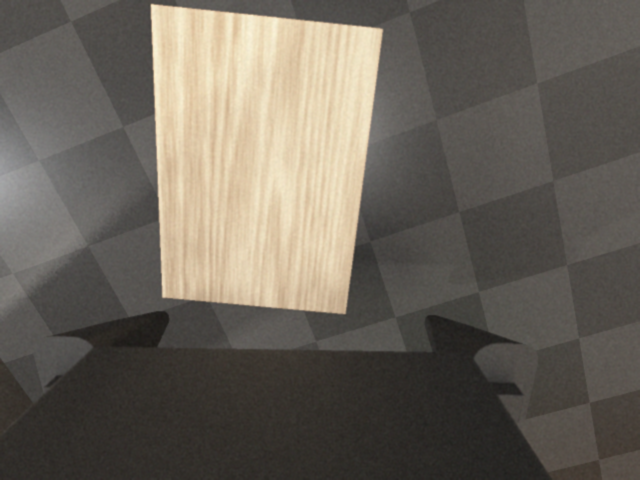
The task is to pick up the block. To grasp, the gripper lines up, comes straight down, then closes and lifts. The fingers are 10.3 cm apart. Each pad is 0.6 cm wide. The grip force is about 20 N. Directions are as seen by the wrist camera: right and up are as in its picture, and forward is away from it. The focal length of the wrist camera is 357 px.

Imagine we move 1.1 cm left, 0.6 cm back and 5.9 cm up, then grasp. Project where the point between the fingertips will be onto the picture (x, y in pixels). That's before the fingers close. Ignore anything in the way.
[266, 170]

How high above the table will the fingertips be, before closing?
0.8 cm

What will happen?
It's held firmly, and lifts cleanly.
